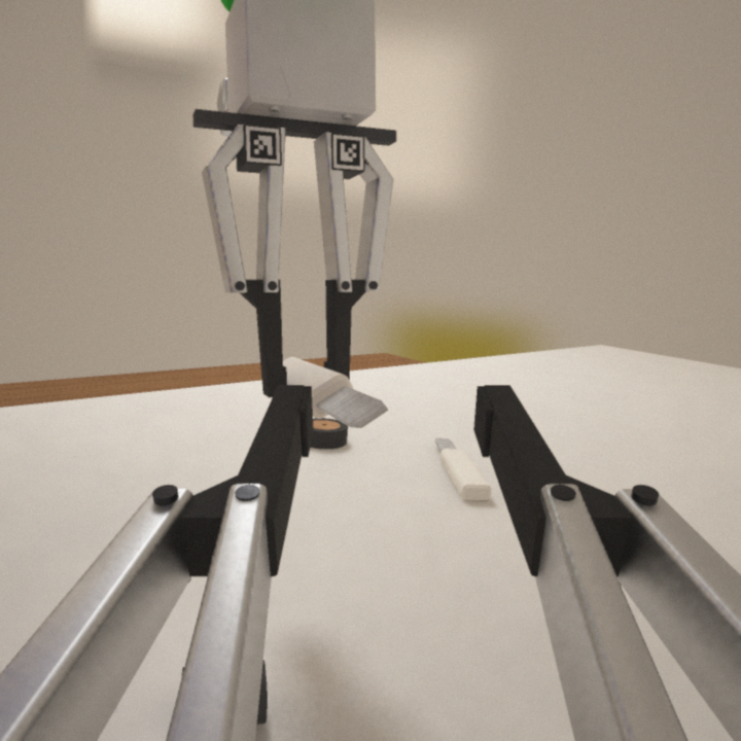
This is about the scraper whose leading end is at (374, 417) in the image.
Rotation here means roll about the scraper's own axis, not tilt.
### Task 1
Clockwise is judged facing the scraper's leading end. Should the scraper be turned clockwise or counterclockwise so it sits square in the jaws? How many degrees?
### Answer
clockwise, 28.1°
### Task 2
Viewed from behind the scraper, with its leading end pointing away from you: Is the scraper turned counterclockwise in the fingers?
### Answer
no
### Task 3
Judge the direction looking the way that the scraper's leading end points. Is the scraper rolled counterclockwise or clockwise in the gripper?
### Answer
clockwise
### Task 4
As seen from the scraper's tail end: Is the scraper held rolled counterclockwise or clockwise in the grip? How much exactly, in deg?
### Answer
clockwise, 28.1°
